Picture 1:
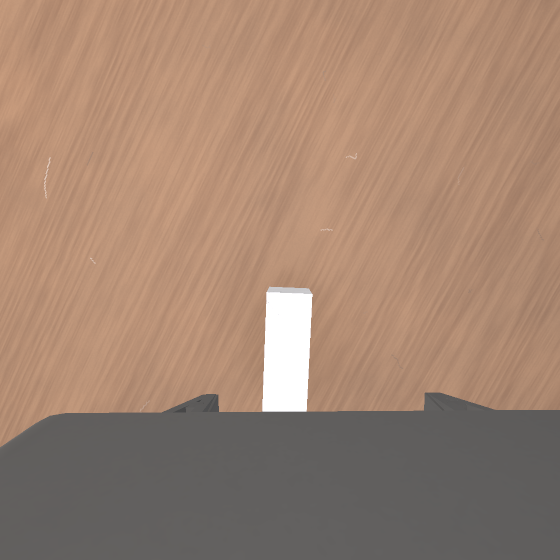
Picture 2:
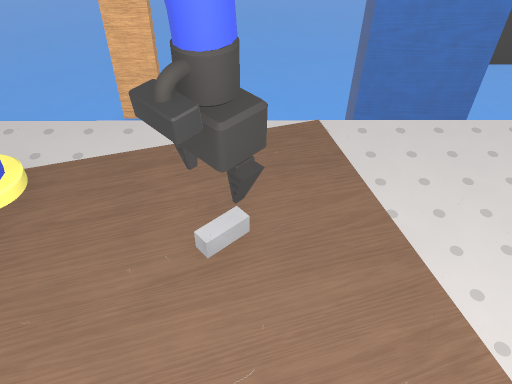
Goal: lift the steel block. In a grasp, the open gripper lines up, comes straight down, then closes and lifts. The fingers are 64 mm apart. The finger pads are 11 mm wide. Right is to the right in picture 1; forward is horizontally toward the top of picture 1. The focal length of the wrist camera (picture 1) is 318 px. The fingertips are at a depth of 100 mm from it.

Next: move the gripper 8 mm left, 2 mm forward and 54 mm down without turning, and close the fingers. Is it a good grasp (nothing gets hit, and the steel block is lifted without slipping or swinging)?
Yes

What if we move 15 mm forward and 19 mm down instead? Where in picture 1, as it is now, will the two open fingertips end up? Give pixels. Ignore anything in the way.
[228, 347] and [403, 345]

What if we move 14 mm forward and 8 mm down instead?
[223, 359] and [415, 357]

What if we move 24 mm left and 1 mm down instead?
[143, 407] and [344, 406]

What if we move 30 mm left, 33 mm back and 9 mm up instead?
[113, 530] and [328, 530]

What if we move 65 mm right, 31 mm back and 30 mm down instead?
[392, 448] and [549, 448]

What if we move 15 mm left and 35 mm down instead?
[201, 369] and [352, 368]
